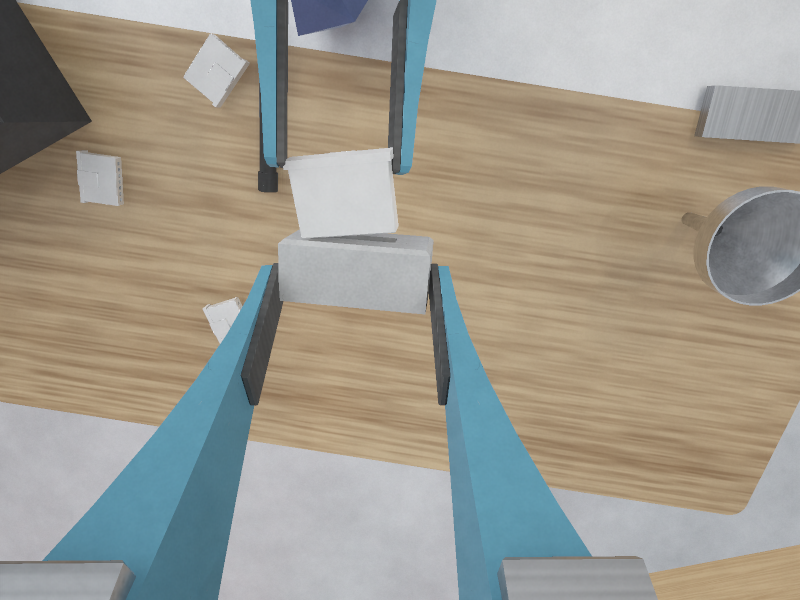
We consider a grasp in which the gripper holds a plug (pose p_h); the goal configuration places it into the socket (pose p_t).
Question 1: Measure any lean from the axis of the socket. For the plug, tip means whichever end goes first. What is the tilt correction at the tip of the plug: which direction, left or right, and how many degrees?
Left, 10°

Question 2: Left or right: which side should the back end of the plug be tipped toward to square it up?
Right

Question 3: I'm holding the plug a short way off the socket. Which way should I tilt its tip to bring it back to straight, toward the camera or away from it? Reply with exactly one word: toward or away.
toward

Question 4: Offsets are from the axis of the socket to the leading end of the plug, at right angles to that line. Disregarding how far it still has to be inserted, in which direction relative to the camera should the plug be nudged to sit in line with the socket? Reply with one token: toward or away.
away
